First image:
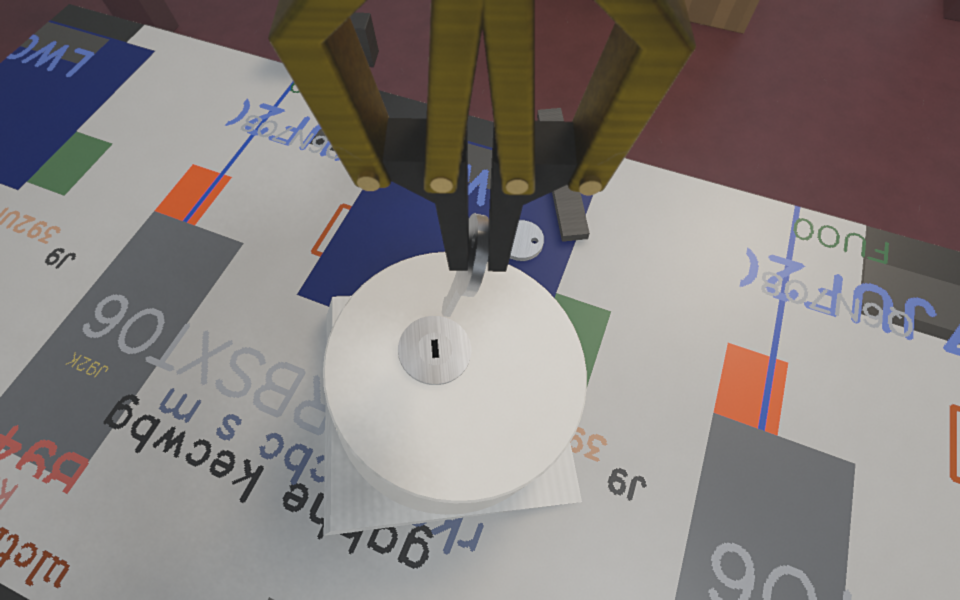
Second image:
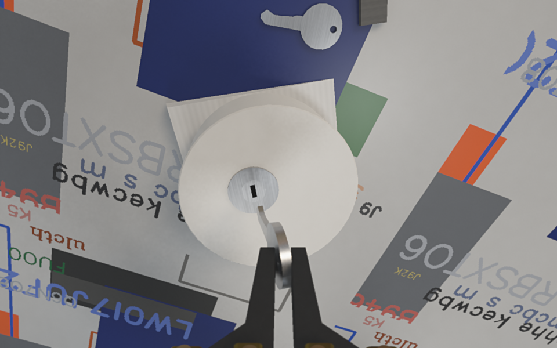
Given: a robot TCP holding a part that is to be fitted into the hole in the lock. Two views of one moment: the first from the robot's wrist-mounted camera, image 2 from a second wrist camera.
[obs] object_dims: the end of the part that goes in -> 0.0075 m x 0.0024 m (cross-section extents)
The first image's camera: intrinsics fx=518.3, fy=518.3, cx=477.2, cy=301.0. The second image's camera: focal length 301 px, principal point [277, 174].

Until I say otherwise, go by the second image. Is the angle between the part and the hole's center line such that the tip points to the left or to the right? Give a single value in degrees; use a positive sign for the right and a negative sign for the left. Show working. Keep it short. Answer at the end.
Tip at [259, 210]
30 mm back along its center line: [274, 246]
If it were straight, that would be at [264, 250]
The difference has a component of 11.0 px to the right
At about 2.64 px/mm, that's 11.0 / 2.64 = 4.2 mm
Its tail end leans asin(4.2 / 30) = 8° that way, so its tip points to the left
Answer: -8
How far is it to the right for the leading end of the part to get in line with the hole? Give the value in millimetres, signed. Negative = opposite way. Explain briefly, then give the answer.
Tip at [259, 210], hole at [253, 191]
Gap along the axis ≈ 26.3 mm
Pushed straight in, it lands at [255, 185]
Its miss has a component of 3.0 px to the right
Scale that way ≈ 1.82 px/mm
Offset = 3.0 / 1.82 = 1.6 mm
Answer: -1.6
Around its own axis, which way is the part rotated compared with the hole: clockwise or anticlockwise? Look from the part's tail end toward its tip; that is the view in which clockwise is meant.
clockwise
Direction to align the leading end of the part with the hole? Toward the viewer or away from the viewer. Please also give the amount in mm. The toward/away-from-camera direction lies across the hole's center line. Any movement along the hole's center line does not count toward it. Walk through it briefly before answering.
The second image: tip at [259, 210], hole at [253, 191]
The first image: tip at [445, 311], hole at [435, 348]
Let g be the gap along the axis, d the offset away from the second image's camera, and s the offset to the right in the second image
s ≈ 1.6 mm
In the second image it looks 9.0 mm out along the axis: 0.45 g + 0.89 d - 0.01 s = 9.0
In the first image it looks 13.3 mm out along the axis: 0.39 g - 0.91 d + 0.16 s = 13.3
Solving: g = 26.2 mm, d = -3.1 mm
Answer: away, 3.1 mm
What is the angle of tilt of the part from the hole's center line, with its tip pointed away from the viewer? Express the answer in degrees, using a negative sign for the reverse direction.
1
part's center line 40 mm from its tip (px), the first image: [477, 246]
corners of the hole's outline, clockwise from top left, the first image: [430, 339], [437, 339], [439, 358], [432, 358]
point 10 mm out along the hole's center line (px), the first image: [436, 338]
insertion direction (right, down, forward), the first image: [-0.14, 0.46, 0.88]
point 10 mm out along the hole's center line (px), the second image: [254, 199]
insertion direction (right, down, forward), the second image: [-0.12, -0.40, 0.91]
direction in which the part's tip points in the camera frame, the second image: [-0.26, -0.36, 0.90]
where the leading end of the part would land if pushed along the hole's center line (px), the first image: [439, 341]
